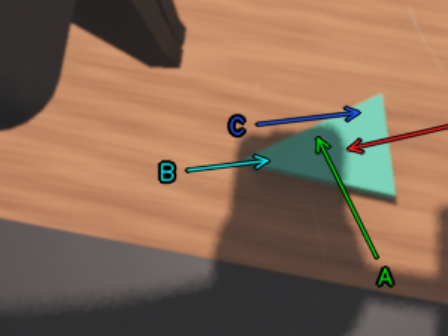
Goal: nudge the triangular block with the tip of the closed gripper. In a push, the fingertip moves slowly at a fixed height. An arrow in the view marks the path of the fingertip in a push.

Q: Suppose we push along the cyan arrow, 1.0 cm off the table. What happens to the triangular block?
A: It slides along with almost no turn.
